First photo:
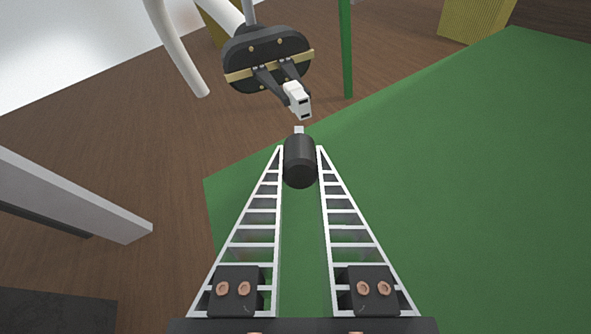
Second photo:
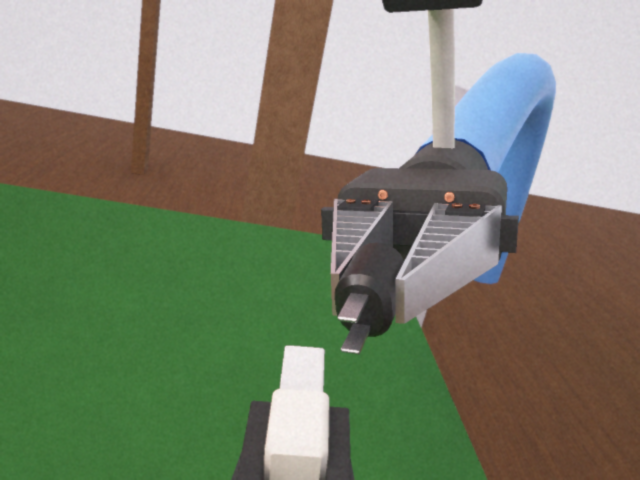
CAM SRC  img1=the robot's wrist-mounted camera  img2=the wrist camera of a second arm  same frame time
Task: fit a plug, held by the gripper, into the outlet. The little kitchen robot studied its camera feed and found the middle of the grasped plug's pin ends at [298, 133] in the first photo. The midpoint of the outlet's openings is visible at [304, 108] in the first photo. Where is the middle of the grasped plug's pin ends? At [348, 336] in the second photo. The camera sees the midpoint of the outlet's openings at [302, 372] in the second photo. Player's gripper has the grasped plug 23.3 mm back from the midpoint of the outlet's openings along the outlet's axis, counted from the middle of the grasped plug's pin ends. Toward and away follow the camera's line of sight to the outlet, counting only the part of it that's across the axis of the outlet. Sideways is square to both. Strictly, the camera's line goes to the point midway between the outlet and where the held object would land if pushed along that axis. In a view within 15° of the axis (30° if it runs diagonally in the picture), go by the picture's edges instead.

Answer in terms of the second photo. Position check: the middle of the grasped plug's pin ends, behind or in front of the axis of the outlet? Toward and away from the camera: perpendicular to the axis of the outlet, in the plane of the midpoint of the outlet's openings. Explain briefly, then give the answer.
The second photo: tip at [348, 336], outlet at [302, 372]
The first photo: tip at [298, 133], outlet at [304, 108]
Let g be the gap along the axis, d the offset away from the second photo's camera, and s the offset to the right in the second photo
s ≈ 13.5 mm
In the second photo it looks 12.4 mm out along the axis: 0.68 g - 0.73 d + 0.05 s = 12.4
In the first photo it looks 11.0 mm out along the axis: 0.54 g + 0.73 d - 0.42 s = 11.0
Solving: g = 23.3 mm, d = 5.6 mm
Answer: behind

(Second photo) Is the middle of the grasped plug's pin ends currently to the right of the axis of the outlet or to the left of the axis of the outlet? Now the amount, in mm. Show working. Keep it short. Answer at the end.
Tip at [348, 336], outlet at [302, 372]
Gap along the axis ≈ 23.3 mm
Pushed straight in, it lands at [349, 388]
Its miss has a component of 47.5 px to the right
Scale that way ≈ 3.51 px/mm
Offset = 47.5 / 3.51 = 13.5 mm
Answer: 13.5 mm right

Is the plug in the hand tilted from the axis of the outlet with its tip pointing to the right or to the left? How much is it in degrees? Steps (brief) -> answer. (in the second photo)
Tip at [348, 336]
30 mm back along its center line: [371, 288]
If it were straight, that would be at [347, 285]
The difference has a component of 24.6 px to the right
At about 2.68 px/mm, that's 24.6 / 2.68 = 9.2 mm
Its back end leans asin(9.2 / 30) = 18° that way, so its tip points to the left
Answer: 18° left

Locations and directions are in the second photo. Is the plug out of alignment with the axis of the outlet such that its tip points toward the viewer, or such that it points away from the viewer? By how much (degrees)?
1° toward

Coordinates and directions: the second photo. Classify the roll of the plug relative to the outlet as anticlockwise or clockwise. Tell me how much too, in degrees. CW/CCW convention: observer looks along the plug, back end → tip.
10° clockwise

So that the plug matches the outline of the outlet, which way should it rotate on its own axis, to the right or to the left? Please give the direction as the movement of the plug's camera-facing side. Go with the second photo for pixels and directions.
right

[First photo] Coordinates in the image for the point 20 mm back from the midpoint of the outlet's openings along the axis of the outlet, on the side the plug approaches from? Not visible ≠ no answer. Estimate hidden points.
[313, 120]

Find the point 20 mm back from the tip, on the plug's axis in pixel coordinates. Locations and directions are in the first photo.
[299, 150]

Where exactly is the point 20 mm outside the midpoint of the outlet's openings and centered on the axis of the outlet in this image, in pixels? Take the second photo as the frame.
[306, 328]

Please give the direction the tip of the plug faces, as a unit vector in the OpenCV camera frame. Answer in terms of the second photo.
[-0.33, 0.44, -0.83]

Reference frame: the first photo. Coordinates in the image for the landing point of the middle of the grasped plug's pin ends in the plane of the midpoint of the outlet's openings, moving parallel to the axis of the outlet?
[289, 119]
